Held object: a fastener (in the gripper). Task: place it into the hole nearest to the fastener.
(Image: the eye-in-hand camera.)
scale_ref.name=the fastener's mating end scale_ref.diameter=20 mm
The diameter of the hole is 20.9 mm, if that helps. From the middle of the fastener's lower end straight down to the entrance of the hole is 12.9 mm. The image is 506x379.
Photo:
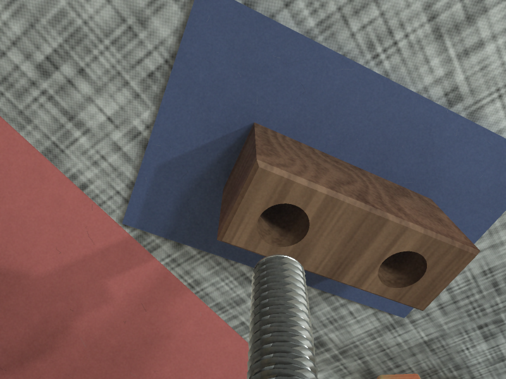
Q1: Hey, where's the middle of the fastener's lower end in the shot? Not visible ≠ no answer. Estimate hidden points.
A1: (278, 272)
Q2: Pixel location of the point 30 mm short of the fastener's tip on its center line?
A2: (281, 343)
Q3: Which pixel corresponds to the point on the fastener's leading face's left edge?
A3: (254, 274)
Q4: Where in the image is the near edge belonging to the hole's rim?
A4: (280, 203)
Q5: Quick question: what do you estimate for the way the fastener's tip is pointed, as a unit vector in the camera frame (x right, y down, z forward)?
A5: [0.04, -0.50, 0.87]
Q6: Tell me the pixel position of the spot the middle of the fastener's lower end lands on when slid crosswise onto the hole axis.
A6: (286, 246)
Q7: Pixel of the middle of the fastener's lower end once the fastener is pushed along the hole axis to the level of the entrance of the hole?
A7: (275, 251)
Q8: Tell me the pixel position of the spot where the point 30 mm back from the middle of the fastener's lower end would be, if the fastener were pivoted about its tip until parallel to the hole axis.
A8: (286, 341)
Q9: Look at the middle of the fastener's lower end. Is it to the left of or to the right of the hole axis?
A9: Left
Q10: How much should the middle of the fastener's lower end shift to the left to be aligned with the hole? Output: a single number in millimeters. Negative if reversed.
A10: -4
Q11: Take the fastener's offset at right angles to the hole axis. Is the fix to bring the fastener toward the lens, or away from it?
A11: Toward the lens, 12 mm.
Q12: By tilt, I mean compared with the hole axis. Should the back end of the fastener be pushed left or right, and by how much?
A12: Right, 3°
